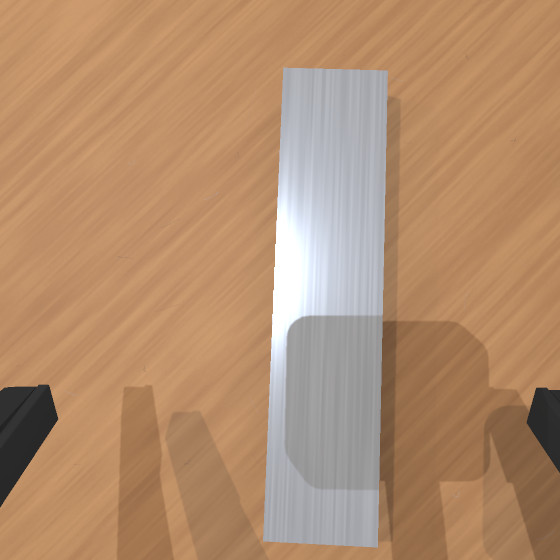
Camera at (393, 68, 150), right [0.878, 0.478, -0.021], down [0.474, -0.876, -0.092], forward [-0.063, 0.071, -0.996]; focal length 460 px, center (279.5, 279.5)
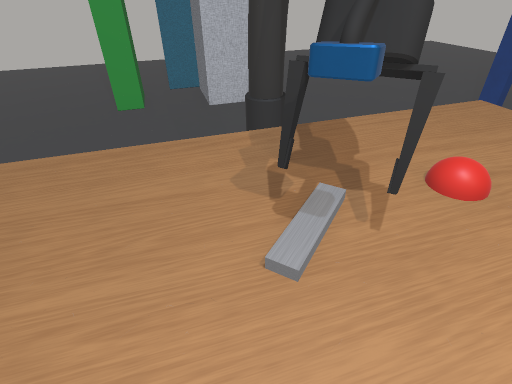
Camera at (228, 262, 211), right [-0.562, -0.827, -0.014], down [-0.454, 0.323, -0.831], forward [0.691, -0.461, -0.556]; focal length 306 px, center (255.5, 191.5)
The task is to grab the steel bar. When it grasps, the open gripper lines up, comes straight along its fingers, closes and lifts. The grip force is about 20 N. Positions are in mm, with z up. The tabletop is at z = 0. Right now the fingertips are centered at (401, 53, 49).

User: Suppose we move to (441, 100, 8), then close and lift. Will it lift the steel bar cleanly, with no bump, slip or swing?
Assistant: No.
